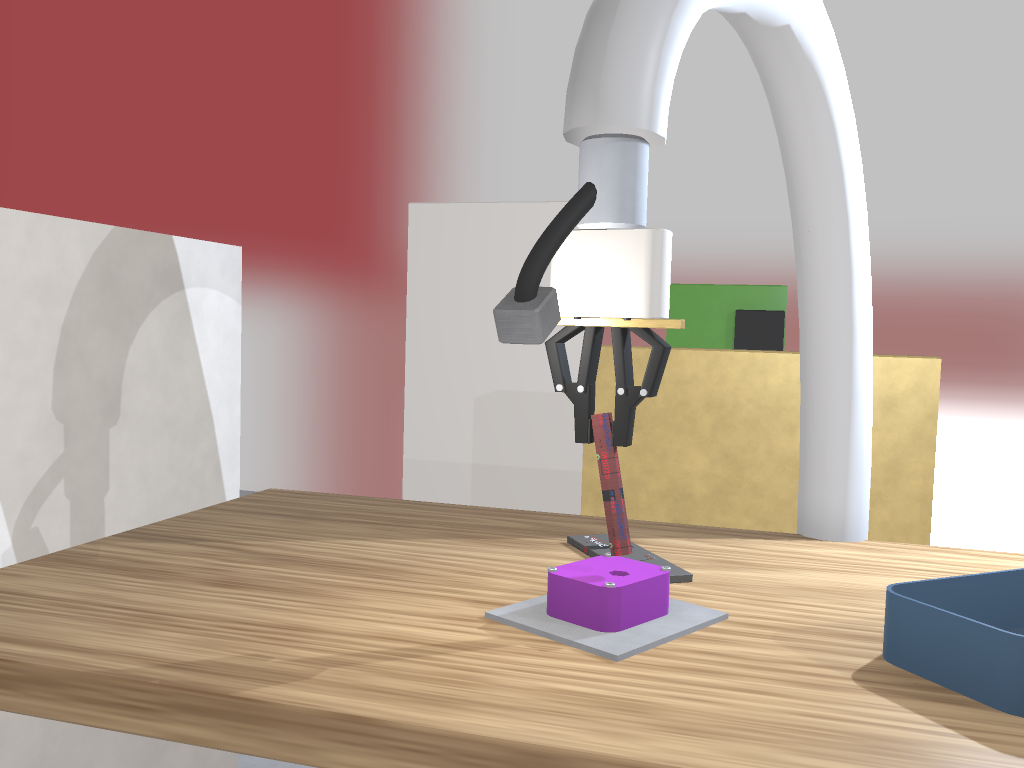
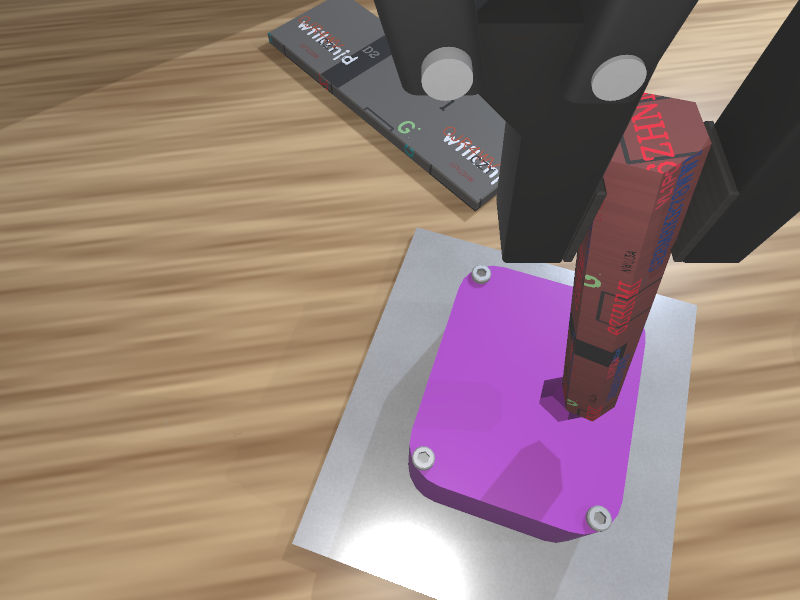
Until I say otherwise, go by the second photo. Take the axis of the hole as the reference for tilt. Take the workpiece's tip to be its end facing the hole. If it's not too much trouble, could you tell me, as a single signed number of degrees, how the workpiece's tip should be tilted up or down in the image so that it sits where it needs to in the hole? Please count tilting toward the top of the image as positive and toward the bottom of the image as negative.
+3°
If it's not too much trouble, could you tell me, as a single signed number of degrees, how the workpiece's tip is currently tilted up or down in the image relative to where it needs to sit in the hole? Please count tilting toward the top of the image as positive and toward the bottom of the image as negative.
-3°
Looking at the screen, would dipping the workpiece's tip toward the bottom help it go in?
No
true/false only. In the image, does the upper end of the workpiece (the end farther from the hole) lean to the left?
true
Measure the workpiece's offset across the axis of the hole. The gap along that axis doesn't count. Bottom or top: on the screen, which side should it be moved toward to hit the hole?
top
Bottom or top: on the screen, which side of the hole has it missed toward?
bottom
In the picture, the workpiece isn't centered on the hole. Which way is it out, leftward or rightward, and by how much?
Rightward, 2.4 mm
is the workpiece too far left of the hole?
no
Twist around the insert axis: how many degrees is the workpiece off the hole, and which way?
19°, counterclockwise
